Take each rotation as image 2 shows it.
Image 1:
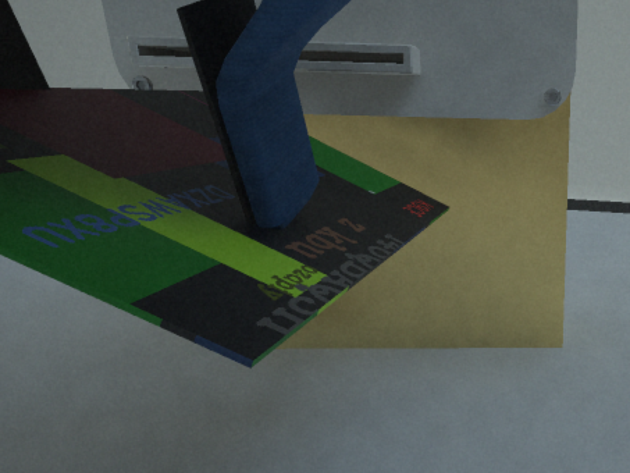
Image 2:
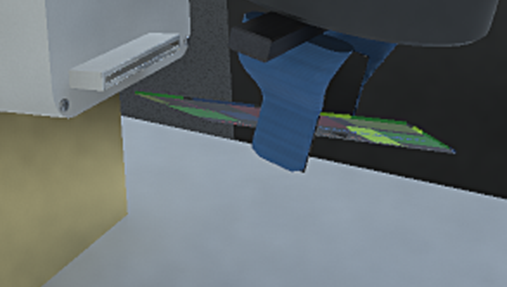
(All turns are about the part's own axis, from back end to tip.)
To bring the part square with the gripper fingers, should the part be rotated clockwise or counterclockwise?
Counterclockwise

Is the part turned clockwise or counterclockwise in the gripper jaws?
Clockwise

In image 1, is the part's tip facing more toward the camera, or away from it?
Away
